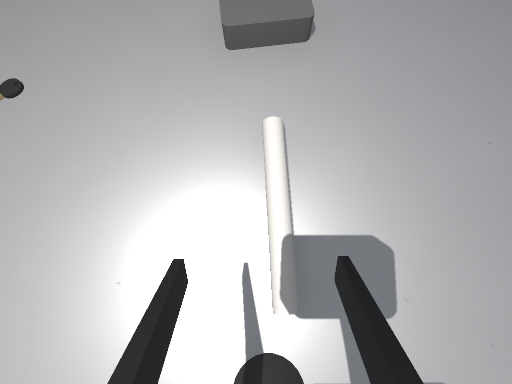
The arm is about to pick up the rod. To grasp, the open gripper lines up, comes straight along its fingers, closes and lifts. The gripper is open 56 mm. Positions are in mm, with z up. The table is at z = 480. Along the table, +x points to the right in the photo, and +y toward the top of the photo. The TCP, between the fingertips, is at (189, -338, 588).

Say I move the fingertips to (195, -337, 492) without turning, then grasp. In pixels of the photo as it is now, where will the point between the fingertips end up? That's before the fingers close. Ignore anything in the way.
(268, 268)

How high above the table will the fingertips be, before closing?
12 mm

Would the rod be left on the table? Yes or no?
No

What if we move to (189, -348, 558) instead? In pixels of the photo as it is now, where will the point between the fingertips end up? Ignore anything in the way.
(260, 290)

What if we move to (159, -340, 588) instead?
(179, 274)

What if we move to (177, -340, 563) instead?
(234, 274)

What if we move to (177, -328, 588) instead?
(229, 241)
